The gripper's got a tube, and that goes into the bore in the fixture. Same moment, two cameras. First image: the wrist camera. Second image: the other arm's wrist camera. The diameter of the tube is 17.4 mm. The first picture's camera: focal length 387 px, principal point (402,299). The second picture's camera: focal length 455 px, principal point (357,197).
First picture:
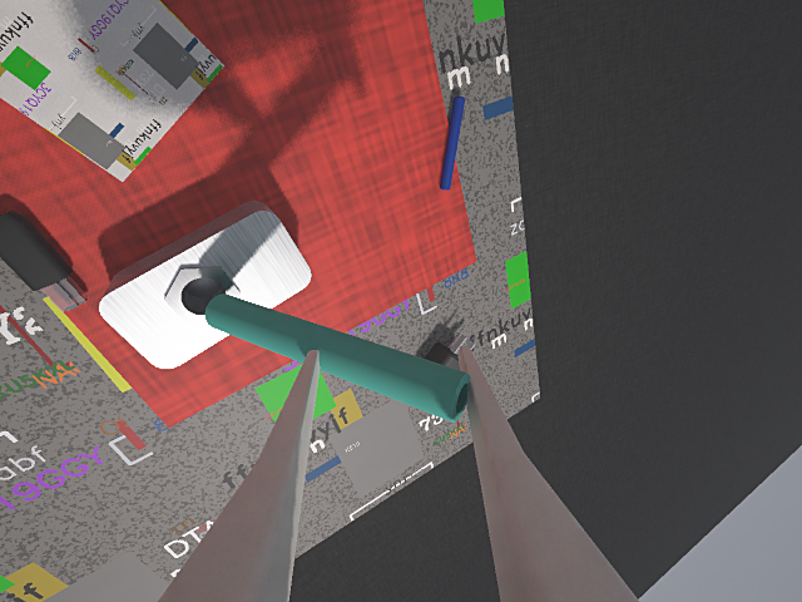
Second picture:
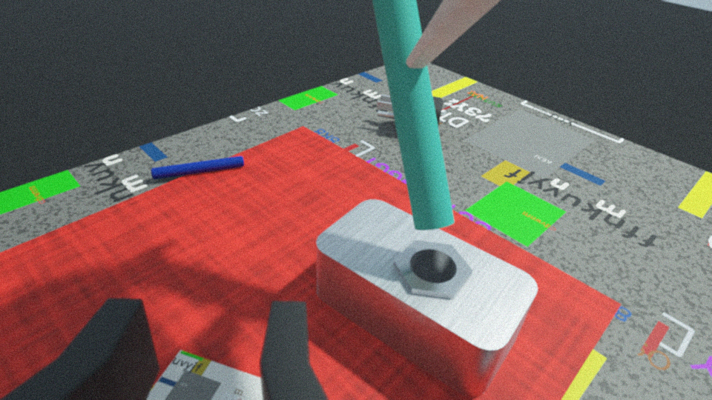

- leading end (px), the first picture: (221,311)
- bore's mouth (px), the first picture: (204,296)
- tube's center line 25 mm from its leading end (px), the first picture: (257,324)
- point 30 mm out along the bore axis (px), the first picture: (206,320)
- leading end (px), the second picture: (434,225)
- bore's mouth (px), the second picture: (433,265)
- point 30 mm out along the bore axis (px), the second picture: (444,213)
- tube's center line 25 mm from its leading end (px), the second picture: (424,168)
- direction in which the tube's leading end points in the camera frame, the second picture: [0.19, 0.97, 0.13]
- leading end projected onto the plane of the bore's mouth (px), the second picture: (428,254)
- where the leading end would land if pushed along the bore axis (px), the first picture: (219,298)
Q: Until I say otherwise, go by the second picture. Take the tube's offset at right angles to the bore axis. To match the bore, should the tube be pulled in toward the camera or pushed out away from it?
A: Pulled in
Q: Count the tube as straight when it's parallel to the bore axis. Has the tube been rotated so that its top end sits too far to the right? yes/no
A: no
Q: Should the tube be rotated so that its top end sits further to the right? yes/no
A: yes
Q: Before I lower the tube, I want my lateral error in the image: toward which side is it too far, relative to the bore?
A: The left.
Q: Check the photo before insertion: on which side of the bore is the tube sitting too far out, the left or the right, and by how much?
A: The left, 3.2 mm
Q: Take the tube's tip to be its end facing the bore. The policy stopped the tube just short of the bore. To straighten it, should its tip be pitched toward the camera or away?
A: Its tip should be pitched away from the camera.
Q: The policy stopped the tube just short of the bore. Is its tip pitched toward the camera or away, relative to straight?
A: Its tip is pitched toward the camera.
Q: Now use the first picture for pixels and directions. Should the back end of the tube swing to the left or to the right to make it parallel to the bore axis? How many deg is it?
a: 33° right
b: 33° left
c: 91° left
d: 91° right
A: b
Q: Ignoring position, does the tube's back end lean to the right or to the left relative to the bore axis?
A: right
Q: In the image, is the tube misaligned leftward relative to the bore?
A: No
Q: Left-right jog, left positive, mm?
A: 6.9 mm
